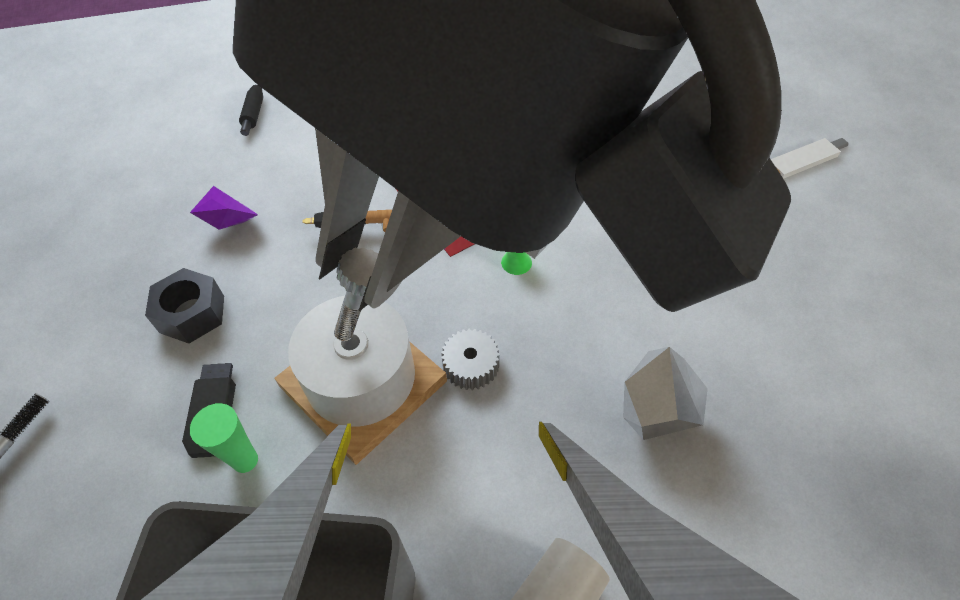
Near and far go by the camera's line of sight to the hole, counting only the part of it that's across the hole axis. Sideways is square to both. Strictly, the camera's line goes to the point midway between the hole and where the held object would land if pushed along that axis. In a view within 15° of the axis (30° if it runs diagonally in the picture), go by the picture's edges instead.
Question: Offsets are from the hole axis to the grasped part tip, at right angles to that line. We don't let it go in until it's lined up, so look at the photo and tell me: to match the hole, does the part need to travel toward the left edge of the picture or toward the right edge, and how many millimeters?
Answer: Toward the right edge, 2 mm

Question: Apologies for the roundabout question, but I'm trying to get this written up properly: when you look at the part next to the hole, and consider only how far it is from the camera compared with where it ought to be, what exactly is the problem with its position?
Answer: It's too close to the camera

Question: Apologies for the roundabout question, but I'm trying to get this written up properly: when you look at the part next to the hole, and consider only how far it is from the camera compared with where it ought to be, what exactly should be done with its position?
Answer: Move it farther from the camera

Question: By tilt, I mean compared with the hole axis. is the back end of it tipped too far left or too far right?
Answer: right

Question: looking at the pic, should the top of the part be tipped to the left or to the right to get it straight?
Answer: left
